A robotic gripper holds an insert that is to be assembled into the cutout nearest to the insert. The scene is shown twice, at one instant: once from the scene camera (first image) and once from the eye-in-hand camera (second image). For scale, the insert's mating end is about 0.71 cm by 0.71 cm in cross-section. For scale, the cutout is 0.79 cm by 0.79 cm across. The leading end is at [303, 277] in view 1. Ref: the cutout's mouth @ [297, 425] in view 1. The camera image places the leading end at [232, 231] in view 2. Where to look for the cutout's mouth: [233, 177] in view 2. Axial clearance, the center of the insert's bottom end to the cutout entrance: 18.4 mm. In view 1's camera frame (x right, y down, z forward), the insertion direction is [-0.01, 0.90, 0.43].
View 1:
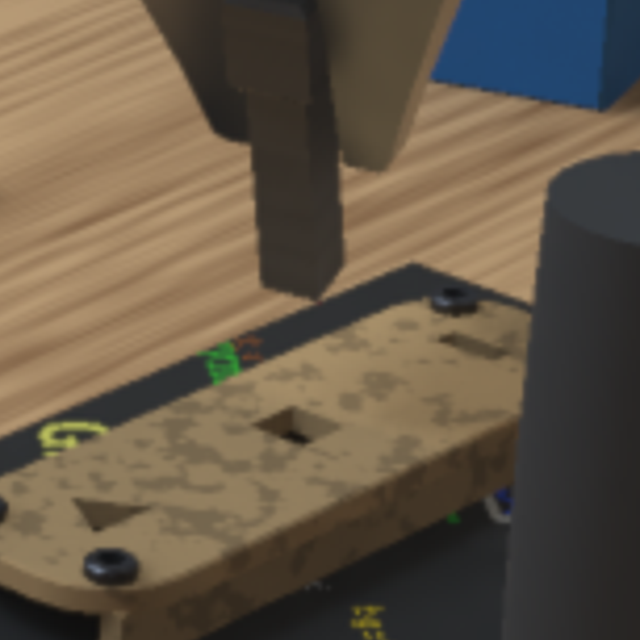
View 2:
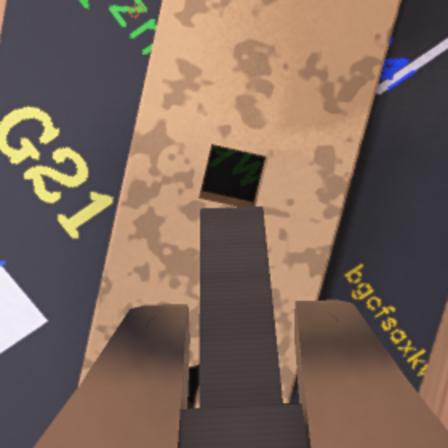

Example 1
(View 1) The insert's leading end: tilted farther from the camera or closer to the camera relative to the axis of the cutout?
Farther
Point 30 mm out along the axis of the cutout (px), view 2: [232, 272]
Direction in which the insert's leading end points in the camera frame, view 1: [0.12, 0.75, 0.65]
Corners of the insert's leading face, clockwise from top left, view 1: [288, 251], [345, 265], [318, 303], [260, 288]
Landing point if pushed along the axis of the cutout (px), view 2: [232, 180]
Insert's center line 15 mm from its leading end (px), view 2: [236, 328]

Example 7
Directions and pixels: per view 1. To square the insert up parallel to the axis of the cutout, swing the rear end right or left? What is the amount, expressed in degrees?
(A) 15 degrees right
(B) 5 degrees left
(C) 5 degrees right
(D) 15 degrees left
C

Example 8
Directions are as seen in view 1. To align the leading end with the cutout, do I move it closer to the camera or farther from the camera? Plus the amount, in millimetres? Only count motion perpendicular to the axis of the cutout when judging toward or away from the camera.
0 mm

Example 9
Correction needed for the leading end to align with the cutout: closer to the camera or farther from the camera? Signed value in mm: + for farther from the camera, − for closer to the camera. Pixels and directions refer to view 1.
0
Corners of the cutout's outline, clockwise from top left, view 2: [211, 143], [268, 156], [254, 210], [198, 198]
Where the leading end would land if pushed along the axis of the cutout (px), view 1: [295, 426]

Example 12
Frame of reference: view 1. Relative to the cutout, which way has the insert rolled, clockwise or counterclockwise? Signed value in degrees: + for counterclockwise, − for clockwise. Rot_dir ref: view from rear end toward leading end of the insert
14

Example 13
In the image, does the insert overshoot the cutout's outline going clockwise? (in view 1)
No.
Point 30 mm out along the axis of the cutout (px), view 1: [311, 179]

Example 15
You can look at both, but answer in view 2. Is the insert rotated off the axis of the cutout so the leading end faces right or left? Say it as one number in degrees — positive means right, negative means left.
-2

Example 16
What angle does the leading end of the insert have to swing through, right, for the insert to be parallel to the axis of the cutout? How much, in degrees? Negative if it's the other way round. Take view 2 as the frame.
2
